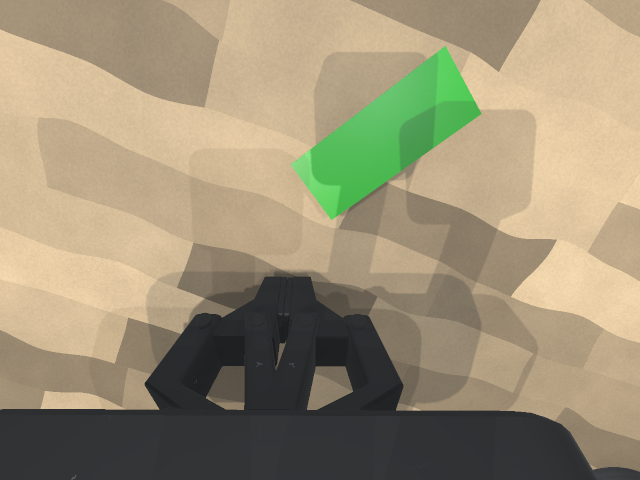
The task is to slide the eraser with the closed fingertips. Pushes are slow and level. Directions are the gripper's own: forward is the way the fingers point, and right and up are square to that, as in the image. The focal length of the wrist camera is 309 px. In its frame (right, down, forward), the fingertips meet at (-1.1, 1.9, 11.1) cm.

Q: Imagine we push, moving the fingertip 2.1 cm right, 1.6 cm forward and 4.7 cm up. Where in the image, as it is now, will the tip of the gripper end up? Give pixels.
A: (352, 148)

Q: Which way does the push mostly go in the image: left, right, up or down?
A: up

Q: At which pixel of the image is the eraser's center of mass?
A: (380, 140)

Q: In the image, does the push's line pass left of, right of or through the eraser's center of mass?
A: Left of it

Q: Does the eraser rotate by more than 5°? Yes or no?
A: Yes
